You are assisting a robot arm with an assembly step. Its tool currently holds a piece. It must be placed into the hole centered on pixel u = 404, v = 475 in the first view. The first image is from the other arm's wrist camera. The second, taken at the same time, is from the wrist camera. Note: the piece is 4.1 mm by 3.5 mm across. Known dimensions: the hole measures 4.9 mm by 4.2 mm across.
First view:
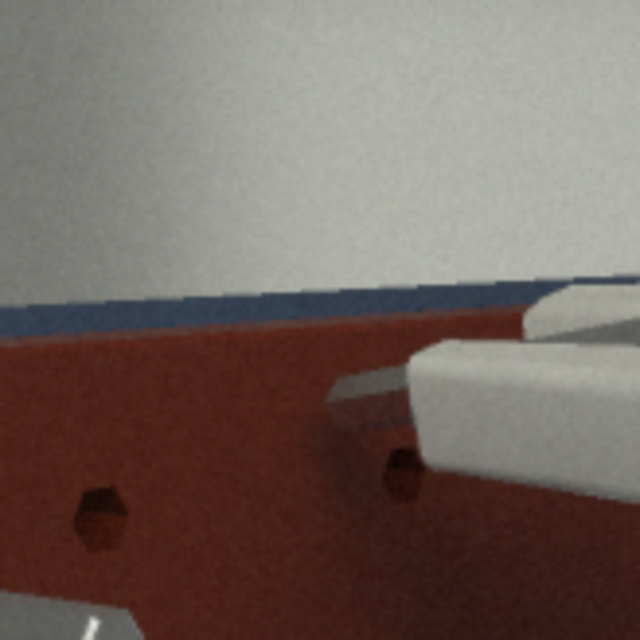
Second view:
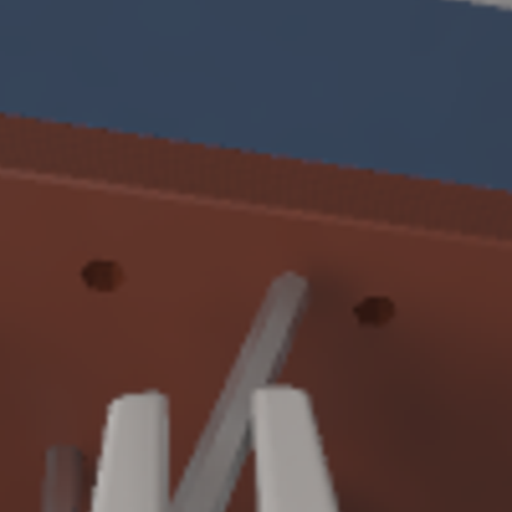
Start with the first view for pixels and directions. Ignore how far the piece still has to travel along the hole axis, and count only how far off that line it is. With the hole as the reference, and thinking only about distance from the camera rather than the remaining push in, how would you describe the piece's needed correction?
Further from the camera
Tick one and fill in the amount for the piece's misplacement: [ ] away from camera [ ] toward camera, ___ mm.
Toward camera, 11.8 mm
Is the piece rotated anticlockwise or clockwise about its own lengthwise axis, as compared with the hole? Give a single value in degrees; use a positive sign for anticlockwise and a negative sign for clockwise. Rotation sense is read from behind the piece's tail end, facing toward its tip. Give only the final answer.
-8
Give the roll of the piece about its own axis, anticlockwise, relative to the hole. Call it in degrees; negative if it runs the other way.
-8
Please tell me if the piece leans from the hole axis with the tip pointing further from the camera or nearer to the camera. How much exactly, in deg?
Further, 20°
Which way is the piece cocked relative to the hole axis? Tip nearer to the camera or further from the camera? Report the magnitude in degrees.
Further, 20°
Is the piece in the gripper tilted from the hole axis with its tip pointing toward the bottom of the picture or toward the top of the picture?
Down
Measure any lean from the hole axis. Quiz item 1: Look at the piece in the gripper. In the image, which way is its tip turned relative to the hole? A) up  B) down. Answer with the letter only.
B
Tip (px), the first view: (349, 404)
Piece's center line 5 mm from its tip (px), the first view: (382, 398)
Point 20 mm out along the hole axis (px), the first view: (614, 493)
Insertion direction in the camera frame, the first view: [-0.82, -0.11, 0.56]
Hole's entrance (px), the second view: (375, 311)
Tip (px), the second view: (292, 288)
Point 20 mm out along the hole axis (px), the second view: (398, 454)
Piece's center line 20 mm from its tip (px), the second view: (244, 398)
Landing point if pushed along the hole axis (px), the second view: (288, 252)
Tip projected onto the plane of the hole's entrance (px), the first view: (295, 401)
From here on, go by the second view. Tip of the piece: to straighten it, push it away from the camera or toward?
Toward
